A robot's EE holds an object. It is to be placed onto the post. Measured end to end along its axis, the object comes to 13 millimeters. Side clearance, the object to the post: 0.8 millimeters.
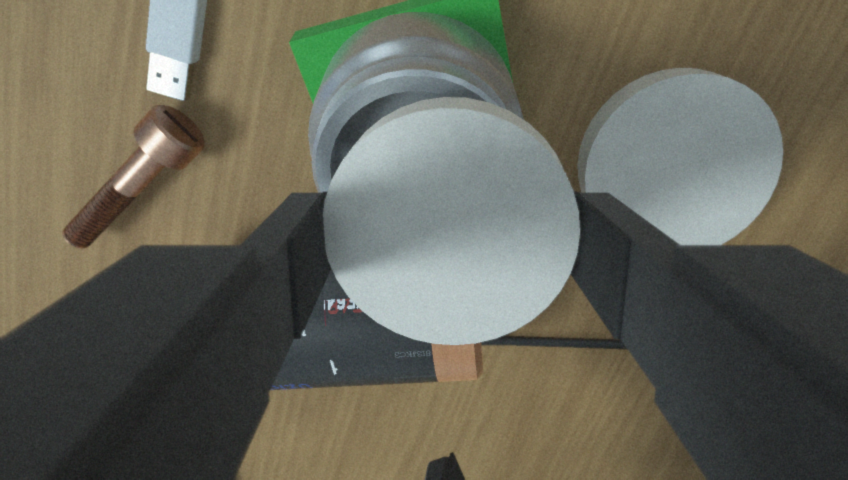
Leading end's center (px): [451, 216]
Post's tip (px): [416, 173]
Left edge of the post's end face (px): [316, 175]
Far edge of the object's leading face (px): [450, 317]
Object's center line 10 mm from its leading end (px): [449, 232]
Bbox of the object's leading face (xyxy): [335, 97, 571, 317]
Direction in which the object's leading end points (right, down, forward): [0.08, -0.41, 0.91]
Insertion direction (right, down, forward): [0.00, -0.59, 0.81]
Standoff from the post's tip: 12.1 mm
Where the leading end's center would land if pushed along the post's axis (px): [449, 190]
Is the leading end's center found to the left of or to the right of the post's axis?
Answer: Right
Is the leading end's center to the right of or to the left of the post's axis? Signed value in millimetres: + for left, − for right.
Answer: -8.5
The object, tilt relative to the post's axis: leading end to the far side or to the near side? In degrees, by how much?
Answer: 11.8° to the far side
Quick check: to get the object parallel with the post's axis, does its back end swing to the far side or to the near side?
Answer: Far side
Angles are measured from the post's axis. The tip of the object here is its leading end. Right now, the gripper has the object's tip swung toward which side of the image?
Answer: Right
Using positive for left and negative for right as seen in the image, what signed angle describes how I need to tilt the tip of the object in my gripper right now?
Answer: 4.5°
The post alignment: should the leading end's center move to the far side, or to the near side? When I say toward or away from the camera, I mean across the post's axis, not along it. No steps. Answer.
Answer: Near side
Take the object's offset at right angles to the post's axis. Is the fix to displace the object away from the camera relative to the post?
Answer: No
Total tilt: 12.6°
